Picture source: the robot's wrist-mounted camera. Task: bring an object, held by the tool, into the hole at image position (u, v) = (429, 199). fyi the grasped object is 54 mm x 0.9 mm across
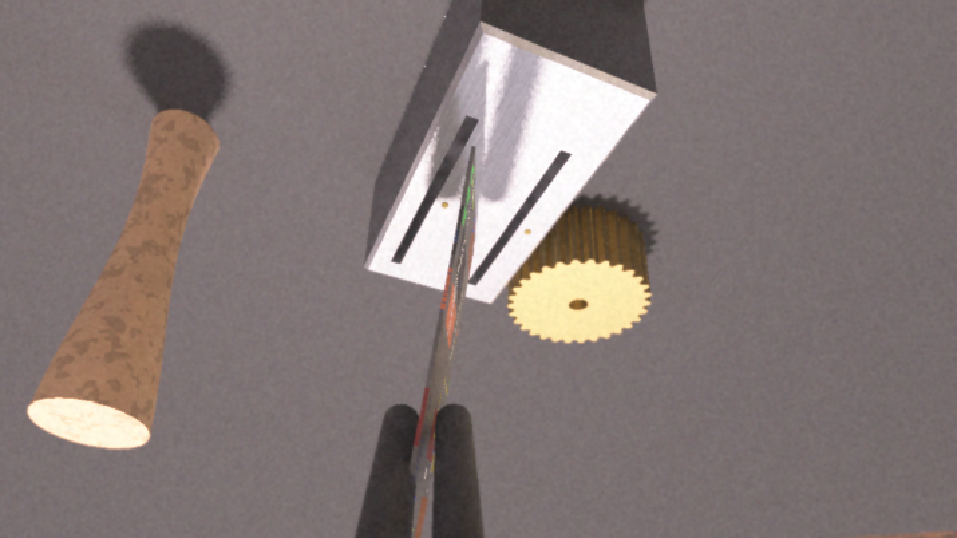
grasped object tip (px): (473, 204)
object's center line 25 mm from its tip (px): (454, 304)
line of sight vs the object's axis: 65°
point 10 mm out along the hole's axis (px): (426, 229)
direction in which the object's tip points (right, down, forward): [0.18, -0.97, 0.18]
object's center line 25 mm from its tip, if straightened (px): (470, 289)
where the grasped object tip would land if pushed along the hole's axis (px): (474, 172)
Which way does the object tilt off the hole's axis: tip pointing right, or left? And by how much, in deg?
7° right
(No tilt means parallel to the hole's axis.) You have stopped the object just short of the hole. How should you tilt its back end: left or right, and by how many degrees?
Right, 7°
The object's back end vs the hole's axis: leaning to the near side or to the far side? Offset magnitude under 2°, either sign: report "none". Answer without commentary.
far side
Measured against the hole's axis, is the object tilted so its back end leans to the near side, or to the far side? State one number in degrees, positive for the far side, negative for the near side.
19
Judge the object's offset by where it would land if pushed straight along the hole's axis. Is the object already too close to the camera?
Yes
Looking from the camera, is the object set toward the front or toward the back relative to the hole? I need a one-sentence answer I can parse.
It is set toward the front.
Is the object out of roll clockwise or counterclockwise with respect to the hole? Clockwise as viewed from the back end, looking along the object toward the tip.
counterclockwise
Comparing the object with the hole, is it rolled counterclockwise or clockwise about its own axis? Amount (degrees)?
22° counterclockwise
